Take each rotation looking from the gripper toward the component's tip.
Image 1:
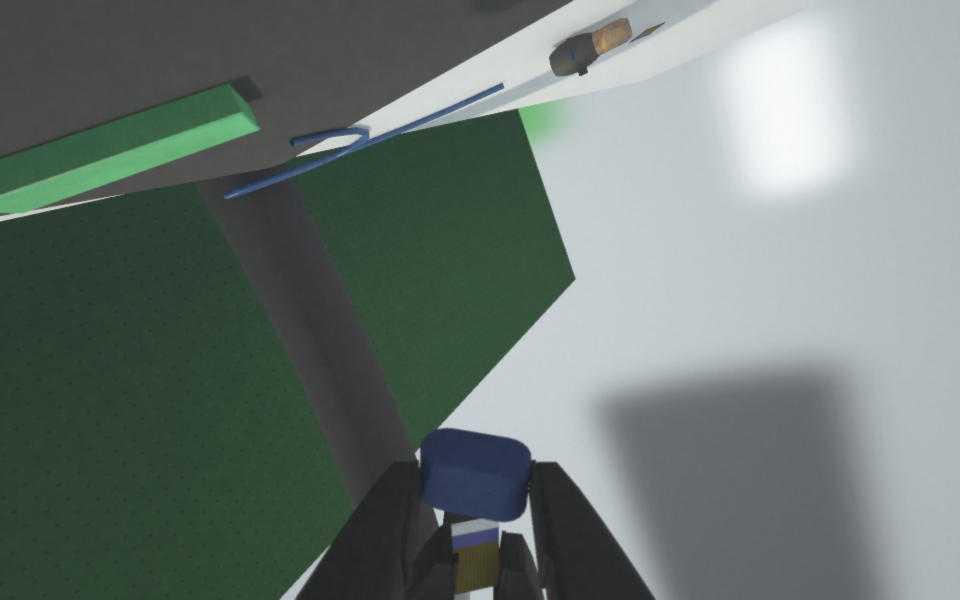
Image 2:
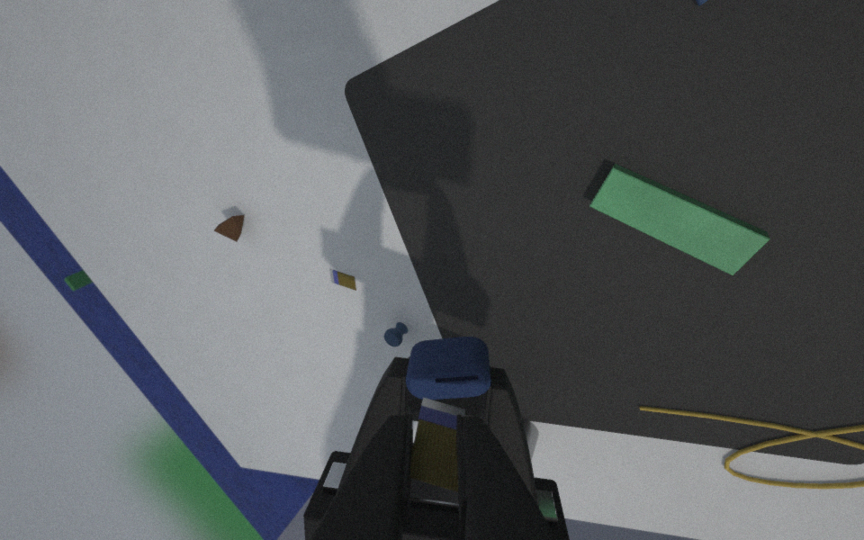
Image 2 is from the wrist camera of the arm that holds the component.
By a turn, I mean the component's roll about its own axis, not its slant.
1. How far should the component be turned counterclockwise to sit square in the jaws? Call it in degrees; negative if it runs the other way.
+14
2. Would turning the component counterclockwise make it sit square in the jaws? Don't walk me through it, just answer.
yes
